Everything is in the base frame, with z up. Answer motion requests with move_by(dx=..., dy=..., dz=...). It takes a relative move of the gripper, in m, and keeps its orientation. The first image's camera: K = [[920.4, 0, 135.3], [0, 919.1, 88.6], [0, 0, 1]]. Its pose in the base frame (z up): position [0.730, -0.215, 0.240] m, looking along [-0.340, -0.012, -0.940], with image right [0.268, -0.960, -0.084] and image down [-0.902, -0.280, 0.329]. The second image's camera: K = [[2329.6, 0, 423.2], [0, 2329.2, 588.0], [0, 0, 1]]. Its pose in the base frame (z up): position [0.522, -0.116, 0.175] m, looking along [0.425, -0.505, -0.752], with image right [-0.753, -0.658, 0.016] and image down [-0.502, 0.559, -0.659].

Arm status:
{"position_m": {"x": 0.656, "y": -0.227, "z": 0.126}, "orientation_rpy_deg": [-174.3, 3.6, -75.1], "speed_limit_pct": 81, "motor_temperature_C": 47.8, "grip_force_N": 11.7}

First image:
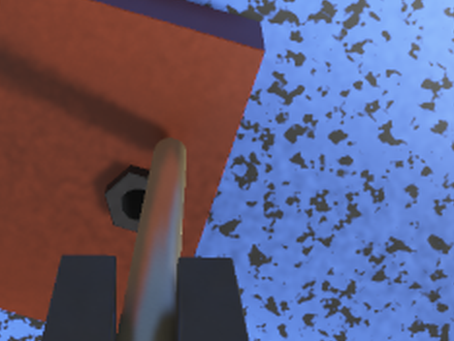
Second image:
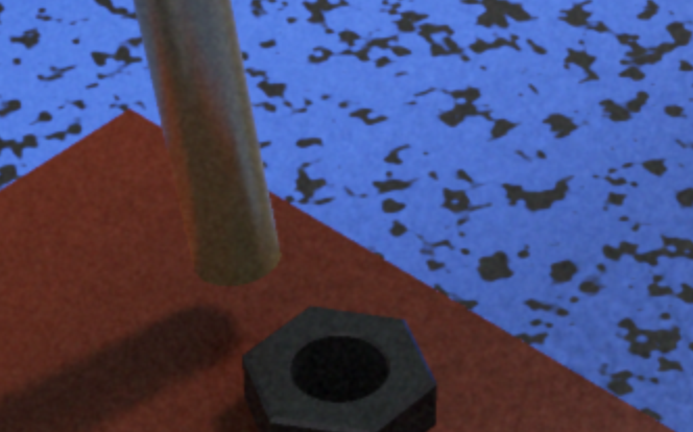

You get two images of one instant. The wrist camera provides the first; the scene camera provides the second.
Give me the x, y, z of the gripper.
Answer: {"x": 0.656, "y": -0.227, "z": 0.126}
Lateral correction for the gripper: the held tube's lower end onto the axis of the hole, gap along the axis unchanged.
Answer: move_by(dx=-0.016, dy=0.004, dz=0.000)
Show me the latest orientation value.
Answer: [-174.3, 3.6, -75.1]
